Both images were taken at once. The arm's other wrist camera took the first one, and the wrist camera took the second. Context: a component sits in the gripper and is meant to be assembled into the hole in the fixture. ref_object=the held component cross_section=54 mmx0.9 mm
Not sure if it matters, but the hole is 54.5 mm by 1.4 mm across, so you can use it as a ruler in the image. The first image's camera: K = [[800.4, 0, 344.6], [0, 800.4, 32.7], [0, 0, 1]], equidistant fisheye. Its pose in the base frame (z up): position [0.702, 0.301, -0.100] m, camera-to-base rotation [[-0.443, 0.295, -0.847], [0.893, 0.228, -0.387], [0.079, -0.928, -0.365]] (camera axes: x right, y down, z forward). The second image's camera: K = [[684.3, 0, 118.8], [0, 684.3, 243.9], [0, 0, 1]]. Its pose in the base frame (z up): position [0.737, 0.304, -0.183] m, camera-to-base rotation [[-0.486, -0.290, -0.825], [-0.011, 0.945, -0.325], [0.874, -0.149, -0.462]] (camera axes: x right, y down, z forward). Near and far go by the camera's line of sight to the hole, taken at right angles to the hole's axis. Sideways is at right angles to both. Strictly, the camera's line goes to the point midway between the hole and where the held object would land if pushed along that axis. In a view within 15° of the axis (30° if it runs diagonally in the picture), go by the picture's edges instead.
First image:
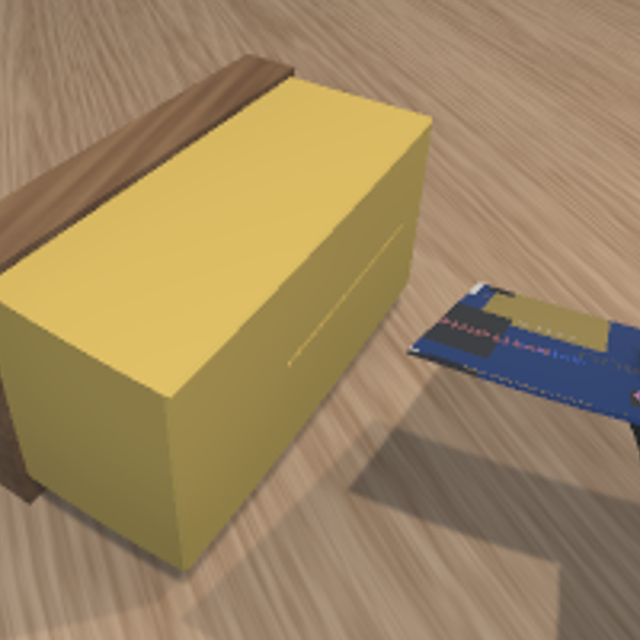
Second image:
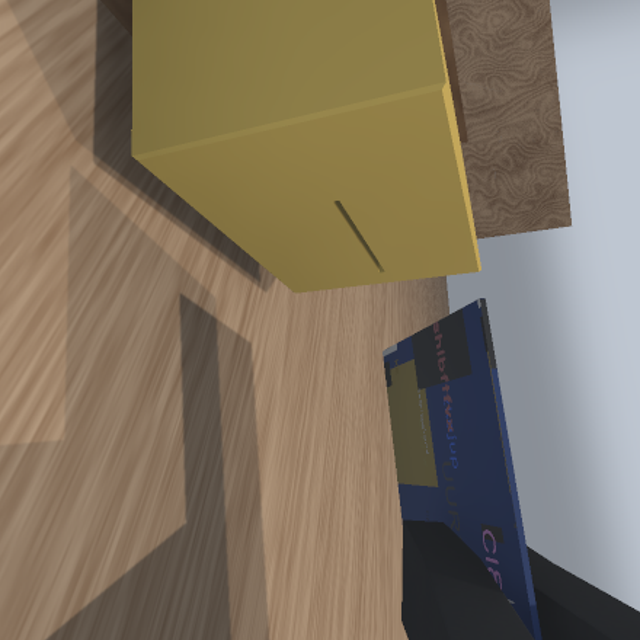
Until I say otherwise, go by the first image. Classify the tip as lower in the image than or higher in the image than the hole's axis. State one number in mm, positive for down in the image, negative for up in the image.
-1.4
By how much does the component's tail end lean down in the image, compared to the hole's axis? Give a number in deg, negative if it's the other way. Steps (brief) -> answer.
Tip at (448, 311)
30 mm back along its center line: (607, 359)
If it were straight, that would be at (607, 362)
The difference has a component of 2.5 px up in the image
At about 5.68 px/mm, that's 2.5 / 5.68 = 0.4 mm
Its tail end leans asin(0.4 / 30) = 1° that way, so its tip points down in the image
So: -1
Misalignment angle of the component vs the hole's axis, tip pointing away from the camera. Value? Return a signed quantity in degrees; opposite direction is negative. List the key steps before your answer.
If it were straight, the component would be seen about 80° from end-on
It's seen about 81° from end-on
Its tail end leans 81 - 80 = 1° away from the camera, so its tip points towards the camera
So: -1
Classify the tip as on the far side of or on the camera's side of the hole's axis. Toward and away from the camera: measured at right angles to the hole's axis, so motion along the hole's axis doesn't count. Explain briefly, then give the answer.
The first image: tip at (448, 311), hole at (353, 285)
The second image: tip at (424, 329), hole at (362, 241)
Let g be the gap along the axis, d the offset away from the first image's camera, and s the offset downward in the first image
s ≈ -1.4 mm
In the first image it looks 17.8 mm out along the axis: 0.96 g + 0.29 d = 17.8
In the second image it looks 9.6 mm across the axis (right is positive): -0.54 d - 0.84 s = 9.6
Solving: g = 23.3 mm, d = -15.6 mm
So: camera's side
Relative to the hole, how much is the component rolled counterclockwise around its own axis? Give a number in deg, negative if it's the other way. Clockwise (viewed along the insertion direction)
-25
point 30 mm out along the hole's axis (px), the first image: (490, 333)
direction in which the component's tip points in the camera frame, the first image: [-0.90, -0.22, 0.37]
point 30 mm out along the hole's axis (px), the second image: (377, 374)
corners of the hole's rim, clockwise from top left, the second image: (333, 203), (340, 202), (384, 271), (379, 271)
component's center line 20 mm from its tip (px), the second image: (438, 434)
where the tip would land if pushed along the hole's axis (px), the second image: (408, 218)
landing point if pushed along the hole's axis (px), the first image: (333, 271)
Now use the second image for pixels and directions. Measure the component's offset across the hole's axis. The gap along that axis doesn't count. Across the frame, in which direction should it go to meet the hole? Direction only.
left
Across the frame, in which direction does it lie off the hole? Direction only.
right
